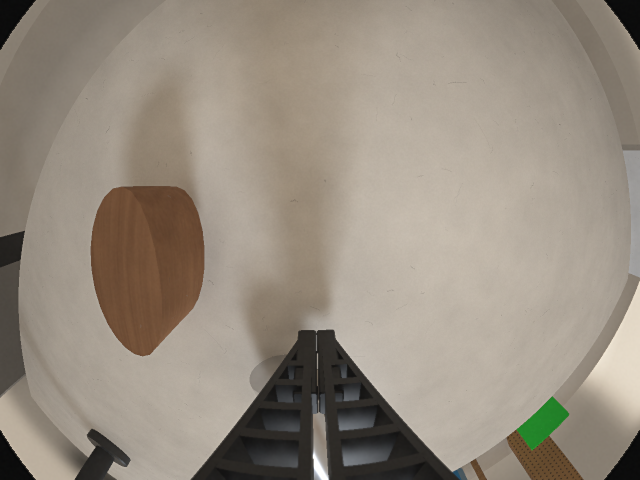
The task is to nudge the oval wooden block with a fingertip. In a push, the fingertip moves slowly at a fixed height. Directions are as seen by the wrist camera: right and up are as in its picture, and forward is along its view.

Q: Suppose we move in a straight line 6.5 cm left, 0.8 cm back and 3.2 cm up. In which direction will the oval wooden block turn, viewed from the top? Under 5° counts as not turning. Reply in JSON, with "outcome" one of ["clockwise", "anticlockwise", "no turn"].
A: {"outcome": "no turn"}
